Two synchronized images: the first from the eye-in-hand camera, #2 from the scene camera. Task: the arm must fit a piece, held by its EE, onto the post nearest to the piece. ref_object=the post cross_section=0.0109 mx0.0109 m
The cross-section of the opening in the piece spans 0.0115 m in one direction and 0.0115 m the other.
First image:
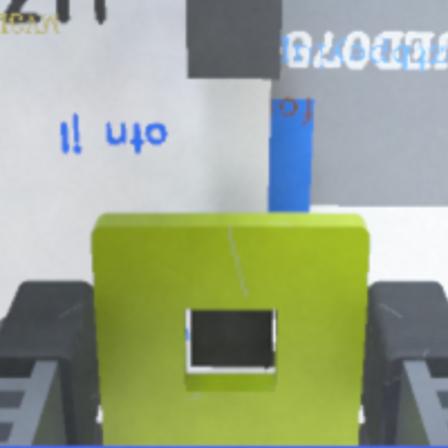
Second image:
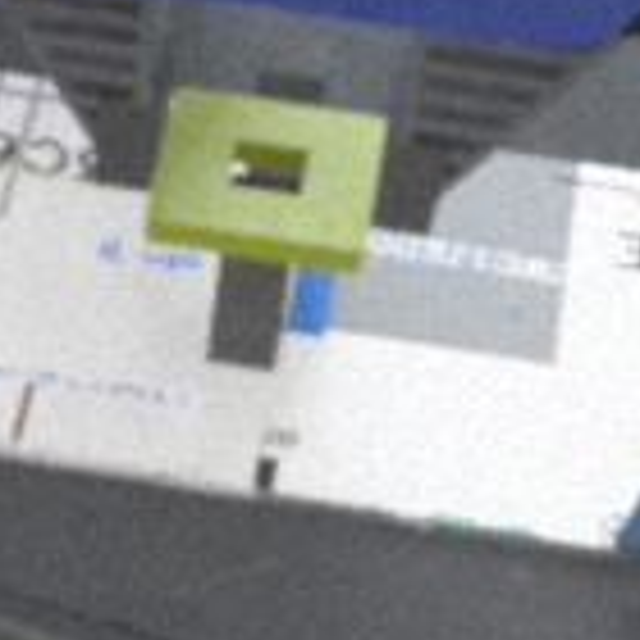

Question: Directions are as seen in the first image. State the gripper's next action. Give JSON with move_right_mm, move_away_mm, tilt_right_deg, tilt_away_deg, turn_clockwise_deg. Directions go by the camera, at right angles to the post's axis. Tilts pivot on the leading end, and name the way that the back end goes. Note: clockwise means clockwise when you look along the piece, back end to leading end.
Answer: {"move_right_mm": 0.1, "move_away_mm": 0.2, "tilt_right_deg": 0, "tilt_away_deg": 0, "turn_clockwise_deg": 0}
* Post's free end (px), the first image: [231, 330]
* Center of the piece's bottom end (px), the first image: [230, 333]
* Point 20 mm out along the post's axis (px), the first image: [232, 412]
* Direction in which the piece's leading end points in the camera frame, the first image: [0.00, -0.41, 0.91]
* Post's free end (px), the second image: [264, 199]
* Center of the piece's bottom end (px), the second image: [264, 192]
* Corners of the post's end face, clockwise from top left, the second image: [234, 172], [304, 183], [295, 227], [224, 215]
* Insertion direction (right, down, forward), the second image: [-0.05, 0.72, 0.69]
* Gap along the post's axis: 1.3 mm
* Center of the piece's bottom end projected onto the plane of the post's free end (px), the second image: [263, 198]
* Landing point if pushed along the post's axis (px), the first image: [230, 329]
